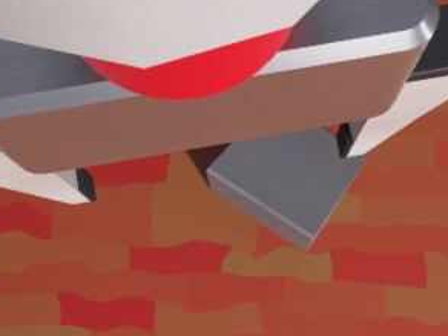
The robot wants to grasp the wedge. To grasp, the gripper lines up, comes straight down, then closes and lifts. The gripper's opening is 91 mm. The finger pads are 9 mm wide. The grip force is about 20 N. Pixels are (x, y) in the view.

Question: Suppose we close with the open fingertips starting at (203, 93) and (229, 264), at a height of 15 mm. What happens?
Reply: It slips out as the fingers close.
